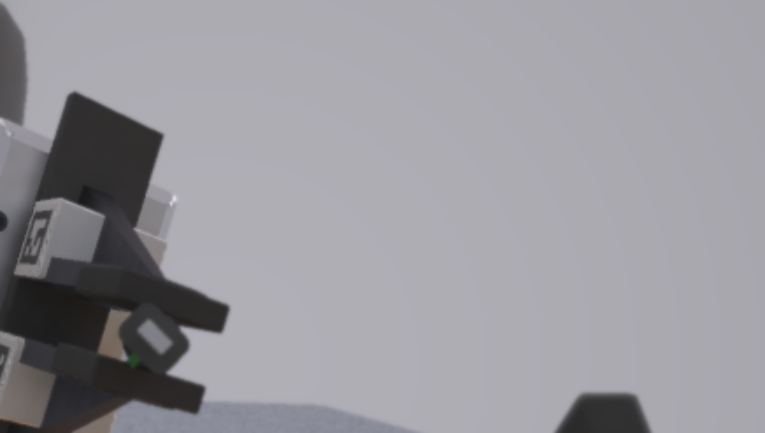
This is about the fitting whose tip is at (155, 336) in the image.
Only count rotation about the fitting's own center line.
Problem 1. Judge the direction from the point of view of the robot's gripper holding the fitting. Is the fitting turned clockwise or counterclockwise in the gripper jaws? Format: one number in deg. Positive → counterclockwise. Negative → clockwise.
27.6
